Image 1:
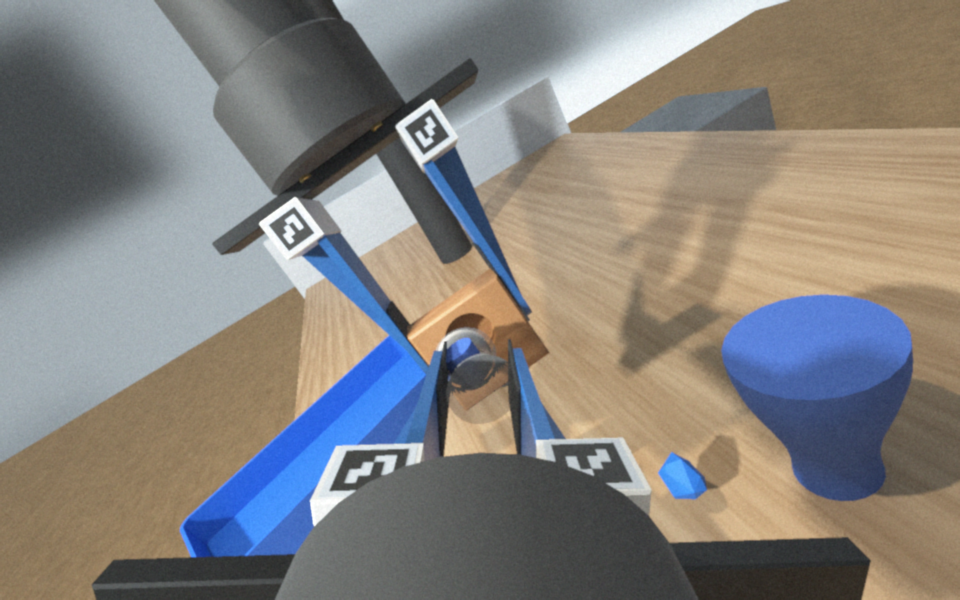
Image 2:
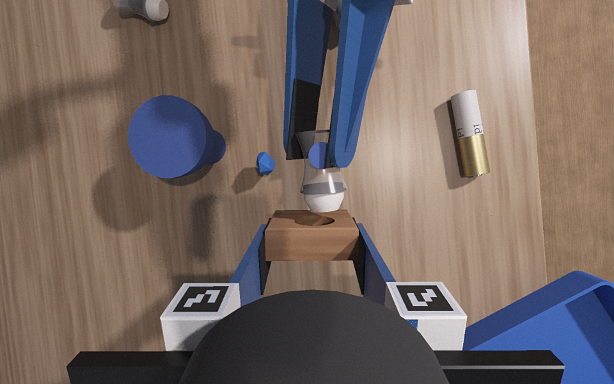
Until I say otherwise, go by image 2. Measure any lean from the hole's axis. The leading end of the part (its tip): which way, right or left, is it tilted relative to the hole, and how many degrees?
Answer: Right, 4°
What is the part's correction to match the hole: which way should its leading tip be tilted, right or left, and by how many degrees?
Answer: Left, 4 degrees
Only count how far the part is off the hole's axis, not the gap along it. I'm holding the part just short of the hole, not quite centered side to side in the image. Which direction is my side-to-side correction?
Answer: Leftward.
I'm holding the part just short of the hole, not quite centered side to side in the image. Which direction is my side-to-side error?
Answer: Rightward.
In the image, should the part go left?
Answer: Yes
